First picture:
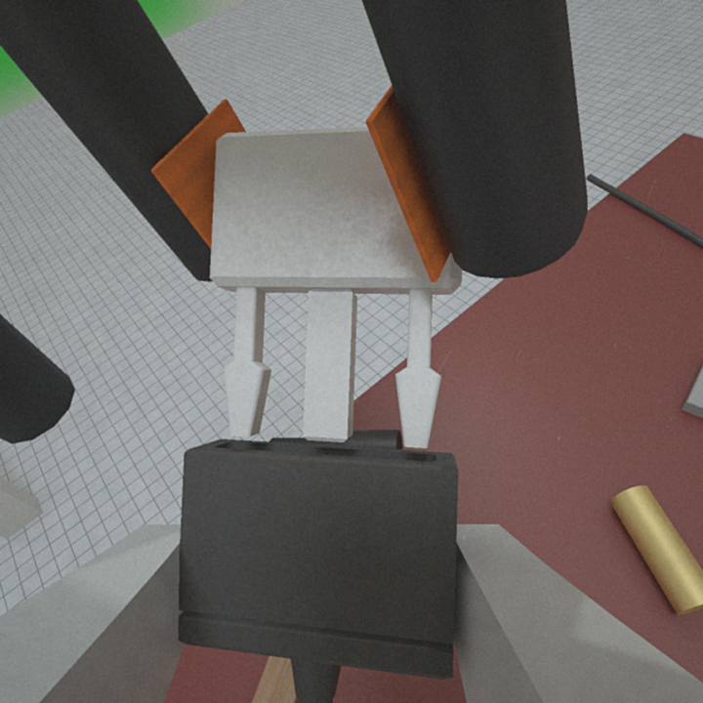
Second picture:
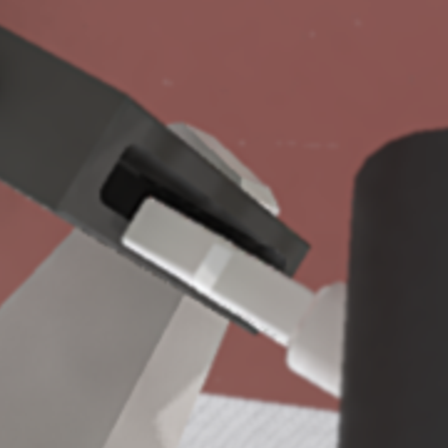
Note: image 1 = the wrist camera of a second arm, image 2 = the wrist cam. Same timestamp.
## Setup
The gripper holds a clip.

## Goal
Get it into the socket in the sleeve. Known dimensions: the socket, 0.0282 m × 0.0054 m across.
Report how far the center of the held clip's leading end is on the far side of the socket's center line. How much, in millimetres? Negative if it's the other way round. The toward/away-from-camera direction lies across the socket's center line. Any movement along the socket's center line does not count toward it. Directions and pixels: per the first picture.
-2.5

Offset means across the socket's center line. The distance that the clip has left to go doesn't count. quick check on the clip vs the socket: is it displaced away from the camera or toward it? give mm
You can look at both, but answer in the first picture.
toward the camera, 2.5 mm

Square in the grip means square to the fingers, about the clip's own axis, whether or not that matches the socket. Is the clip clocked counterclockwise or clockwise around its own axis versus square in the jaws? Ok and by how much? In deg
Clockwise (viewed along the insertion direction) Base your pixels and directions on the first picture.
Counterclockwise, 25.4°

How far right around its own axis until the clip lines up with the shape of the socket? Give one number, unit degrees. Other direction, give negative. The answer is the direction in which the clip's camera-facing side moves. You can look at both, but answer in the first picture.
0.0

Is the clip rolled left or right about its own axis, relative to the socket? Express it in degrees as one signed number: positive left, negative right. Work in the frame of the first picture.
0.0

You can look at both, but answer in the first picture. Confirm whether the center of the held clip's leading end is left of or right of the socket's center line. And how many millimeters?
Right, 0.4 mm

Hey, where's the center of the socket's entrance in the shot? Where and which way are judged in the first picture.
[324, 451]

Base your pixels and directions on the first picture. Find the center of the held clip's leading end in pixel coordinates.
[328, 439]

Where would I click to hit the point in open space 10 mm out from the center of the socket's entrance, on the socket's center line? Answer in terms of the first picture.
[327, 372]

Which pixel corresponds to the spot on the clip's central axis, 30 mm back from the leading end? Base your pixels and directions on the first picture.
[337, 197]

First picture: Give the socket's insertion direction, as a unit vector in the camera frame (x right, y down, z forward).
[-0.04, 1.00, -0.03]

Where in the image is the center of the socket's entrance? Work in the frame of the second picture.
[202, 232]

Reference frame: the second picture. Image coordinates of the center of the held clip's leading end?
[209, 269]

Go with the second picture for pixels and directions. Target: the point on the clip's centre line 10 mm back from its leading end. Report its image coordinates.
[298, 321]

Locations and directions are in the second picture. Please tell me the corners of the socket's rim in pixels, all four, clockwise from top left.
[131, 137], [290, 260], [260, 309], [93, 198]

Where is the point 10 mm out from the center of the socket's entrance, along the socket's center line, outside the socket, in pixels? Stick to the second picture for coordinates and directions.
[291, 283]

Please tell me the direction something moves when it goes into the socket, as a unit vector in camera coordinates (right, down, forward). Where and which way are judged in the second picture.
[-0.80, -0.47, 0.37]

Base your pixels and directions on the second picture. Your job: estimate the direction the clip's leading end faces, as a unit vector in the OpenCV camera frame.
[-0.80, -0.47, 0.37]

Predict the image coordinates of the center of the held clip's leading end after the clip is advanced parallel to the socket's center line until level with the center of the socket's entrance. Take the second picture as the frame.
[193, 259]

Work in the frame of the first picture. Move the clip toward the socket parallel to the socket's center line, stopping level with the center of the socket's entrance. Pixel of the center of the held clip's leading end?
[327, 454]
